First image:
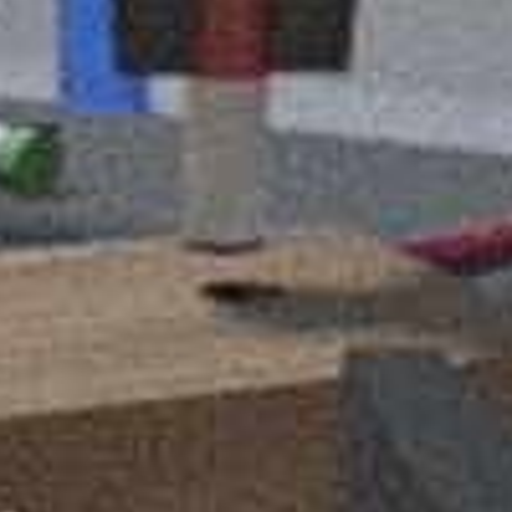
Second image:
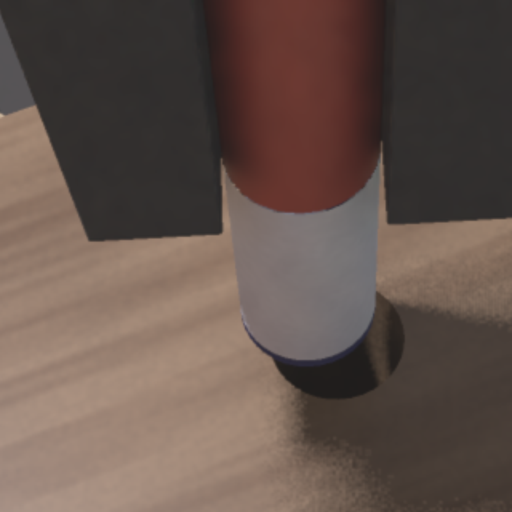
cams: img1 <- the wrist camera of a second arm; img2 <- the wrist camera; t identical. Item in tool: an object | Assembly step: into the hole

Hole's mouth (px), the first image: (240, 291)
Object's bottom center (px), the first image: (223, 245)
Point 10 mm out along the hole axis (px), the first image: (242, 214)
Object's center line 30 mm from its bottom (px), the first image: (229, 3)
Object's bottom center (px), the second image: (307, 308)
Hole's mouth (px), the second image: (336, 338)
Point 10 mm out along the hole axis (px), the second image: (336, 274)
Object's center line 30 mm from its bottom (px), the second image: (297, 61)
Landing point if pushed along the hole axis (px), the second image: (309, 346)
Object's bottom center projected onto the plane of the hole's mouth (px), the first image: (223, 292)

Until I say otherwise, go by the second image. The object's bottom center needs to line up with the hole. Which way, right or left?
Right

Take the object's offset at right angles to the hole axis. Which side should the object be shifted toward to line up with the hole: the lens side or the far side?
the far side
